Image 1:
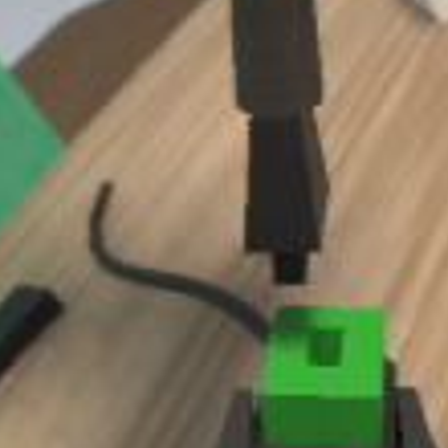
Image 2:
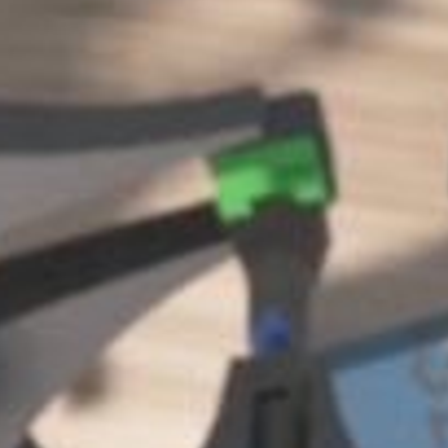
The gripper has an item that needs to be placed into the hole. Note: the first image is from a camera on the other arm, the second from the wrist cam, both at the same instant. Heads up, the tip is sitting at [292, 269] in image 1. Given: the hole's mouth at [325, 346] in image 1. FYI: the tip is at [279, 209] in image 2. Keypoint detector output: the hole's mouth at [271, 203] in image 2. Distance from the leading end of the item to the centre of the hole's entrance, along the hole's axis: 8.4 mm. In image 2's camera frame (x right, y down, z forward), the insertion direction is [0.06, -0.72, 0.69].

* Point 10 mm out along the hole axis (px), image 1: [323, 267]
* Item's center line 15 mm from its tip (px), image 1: [282, 137]
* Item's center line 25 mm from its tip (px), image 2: [279, 304]
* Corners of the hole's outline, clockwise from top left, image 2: [246, 197], [290, 188], [296, 208], [252, 217]
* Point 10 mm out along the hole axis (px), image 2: [270, 237]
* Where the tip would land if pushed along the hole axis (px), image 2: [279, 181]
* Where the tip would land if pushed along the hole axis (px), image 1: [295, 333]

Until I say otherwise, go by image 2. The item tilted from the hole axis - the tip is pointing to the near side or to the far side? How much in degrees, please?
1.6° to the far side

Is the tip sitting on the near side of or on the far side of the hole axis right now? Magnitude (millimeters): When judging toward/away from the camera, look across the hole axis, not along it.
3.8 mm to the near side

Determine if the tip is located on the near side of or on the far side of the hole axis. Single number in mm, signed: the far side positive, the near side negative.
-3.8

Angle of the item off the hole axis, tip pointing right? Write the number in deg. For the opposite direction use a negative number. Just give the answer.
-0.8
